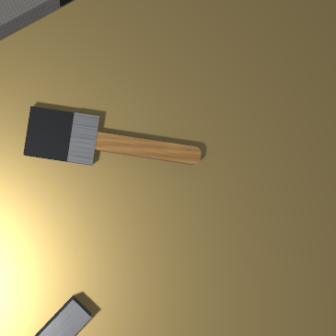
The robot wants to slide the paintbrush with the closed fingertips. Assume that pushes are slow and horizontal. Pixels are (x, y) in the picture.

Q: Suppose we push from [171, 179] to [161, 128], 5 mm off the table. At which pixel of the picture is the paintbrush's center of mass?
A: [94, 141]

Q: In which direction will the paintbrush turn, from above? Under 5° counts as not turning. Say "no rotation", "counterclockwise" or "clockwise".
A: counterclockwise
